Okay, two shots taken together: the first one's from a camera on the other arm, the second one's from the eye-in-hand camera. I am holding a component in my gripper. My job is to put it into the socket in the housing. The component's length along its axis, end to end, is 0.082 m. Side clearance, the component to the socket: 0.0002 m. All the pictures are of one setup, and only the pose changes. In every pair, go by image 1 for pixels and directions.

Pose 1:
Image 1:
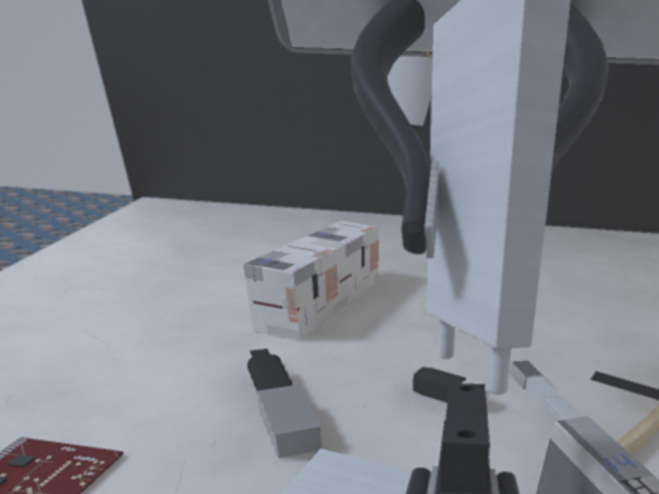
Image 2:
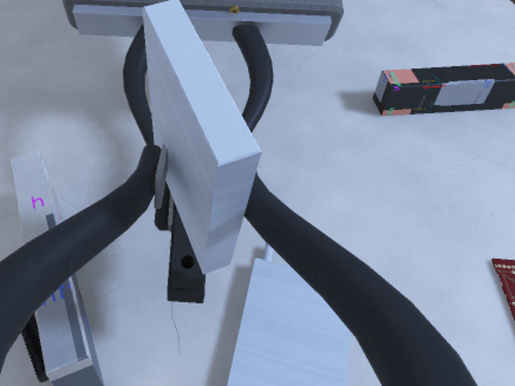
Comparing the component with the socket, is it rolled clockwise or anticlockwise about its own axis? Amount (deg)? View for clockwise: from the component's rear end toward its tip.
Anticlockwise, 24°
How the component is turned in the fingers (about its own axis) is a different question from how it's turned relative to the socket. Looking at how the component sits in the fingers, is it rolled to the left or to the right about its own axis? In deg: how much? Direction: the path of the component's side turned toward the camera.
Right, 24°
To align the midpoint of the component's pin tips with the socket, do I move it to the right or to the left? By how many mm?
Left, 0.1 mm
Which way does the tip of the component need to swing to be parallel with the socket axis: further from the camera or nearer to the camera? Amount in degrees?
Further, 1°
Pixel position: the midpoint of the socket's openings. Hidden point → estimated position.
(466, 408)
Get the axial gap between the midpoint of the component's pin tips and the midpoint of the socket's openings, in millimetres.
8.7 mm

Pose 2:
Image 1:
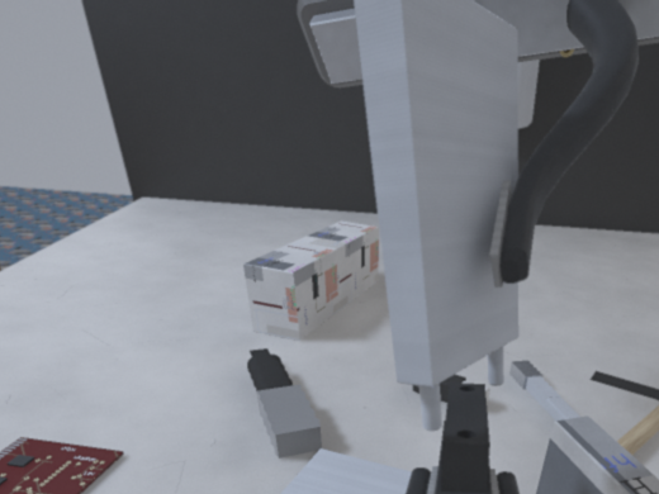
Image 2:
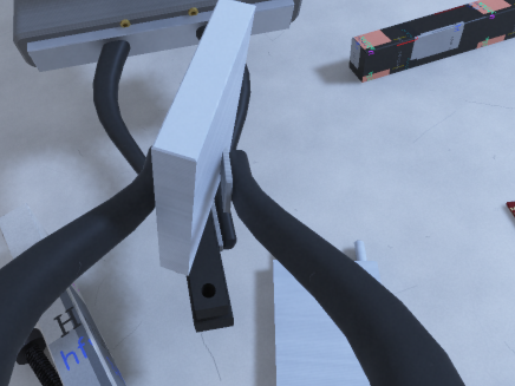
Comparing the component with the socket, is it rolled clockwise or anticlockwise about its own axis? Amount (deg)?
Clockwise, 28°
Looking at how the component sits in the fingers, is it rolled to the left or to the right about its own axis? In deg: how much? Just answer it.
Left, 15°
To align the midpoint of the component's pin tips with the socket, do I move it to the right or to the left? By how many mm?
Left, 0.2 mm
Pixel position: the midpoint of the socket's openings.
(466, 408)
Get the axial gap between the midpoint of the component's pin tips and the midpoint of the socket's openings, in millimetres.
3.6 mm

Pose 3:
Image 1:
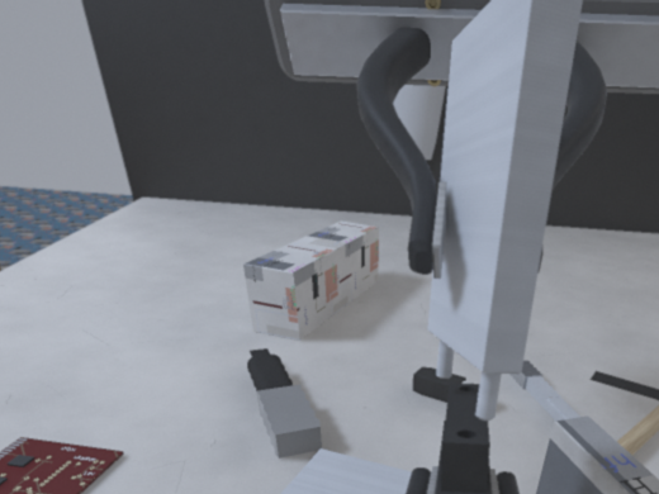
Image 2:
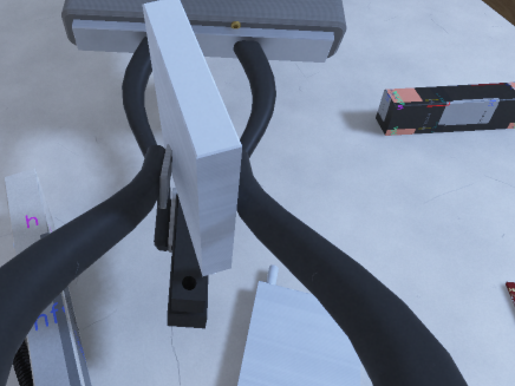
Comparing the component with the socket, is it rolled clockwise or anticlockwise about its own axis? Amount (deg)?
Anticlockwise, 19°
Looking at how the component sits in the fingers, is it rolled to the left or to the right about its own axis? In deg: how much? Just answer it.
Right, 19°
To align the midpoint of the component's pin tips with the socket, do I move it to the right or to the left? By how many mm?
Right, 1.5 mm
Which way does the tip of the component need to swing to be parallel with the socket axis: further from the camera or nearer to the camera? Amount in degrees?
Further, 3°
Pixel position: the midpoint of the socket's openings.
(466, 408)
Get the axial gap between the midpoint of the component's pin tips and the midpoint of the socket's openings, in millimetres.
4.8 mm

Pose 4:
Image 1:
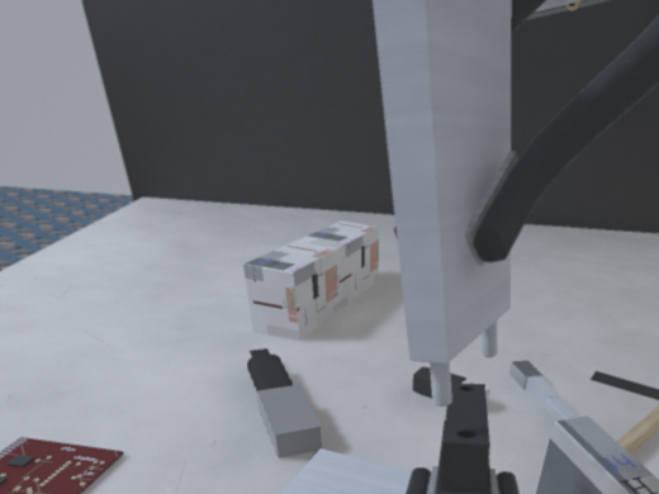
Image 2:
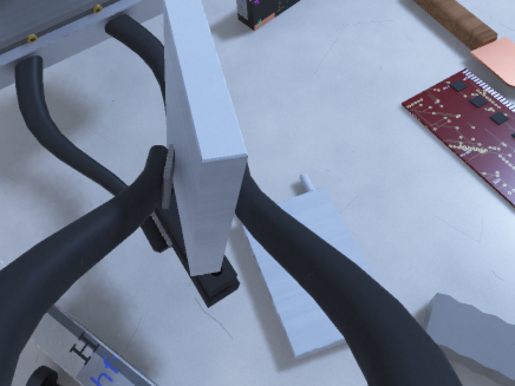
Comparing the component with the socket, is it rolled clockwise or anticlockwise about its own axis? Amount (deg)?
Clockwise, 21°
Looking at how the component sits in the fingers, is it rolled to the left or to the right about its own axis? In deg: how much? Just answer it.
Right, 14°
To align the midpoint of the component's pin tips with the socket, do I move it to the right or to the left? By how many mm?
0.0 mm
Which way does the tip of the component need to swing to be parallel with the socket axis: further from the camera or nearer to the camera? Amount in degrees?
Nearer, 5°
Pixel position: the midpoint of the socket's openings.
(466, 408)
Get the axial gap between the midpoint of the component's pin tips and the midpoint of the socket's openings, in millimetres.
9.0 mm

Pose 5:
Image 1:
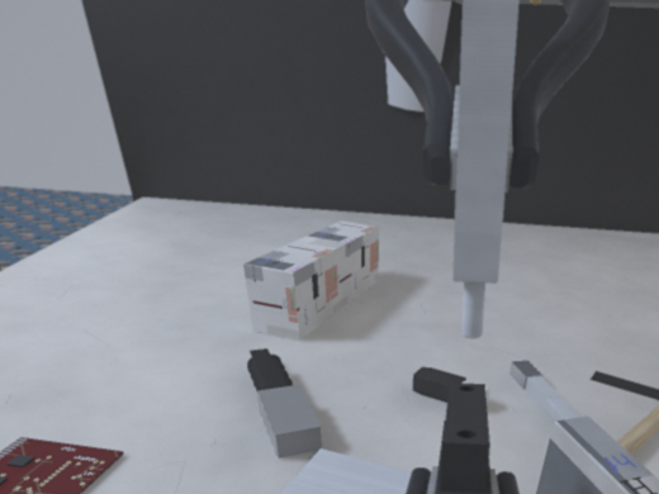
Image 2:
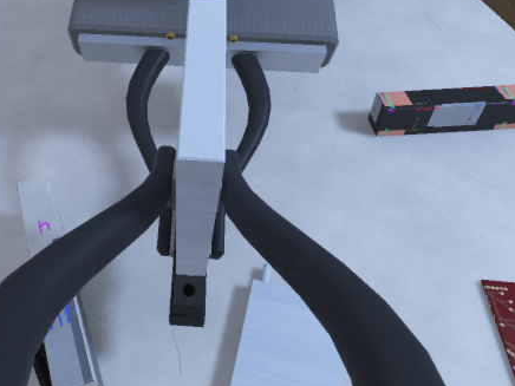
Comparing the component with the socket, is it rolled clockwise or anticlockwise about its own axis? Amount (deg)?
0°
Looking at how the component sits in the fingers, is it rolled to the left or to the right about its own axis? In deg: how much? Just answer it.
0°
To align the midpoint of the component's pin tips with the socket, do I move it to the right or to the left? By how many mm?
0.0 mm
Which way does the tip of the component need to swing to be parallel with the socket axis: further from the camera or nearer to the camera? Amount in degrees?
0°
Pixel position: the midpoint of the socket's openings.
(466, 408)
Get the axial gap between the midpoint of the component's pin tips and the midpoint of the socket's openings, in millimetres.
23.7 mm

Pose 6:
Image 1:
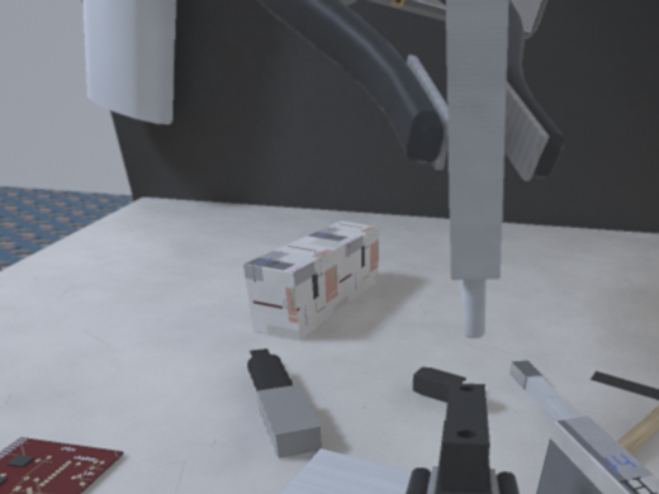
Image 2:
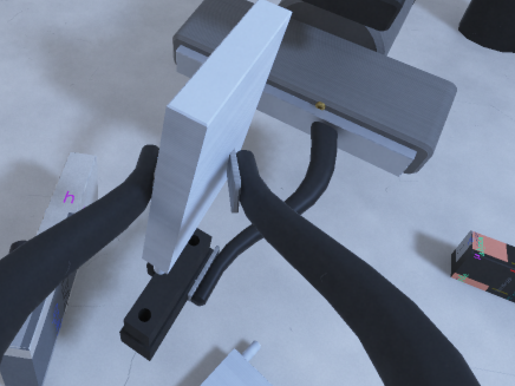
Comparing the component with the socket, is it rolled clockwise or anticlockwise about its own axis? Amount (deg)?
Anticlockwise, 2°
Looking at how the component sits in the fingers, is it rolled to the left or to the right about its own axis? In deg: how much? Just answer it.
Left, 26°
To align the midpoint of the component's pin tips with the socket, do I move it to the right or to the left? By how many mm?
Right, 0.2 mm
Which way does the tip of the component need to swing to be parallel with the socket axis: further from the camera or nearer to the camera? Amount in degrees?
Nearer, 4°
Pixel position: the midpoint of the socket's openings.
(466, 408)
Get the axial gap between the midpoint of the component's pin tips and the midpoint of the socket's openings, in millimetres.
26.9 mm
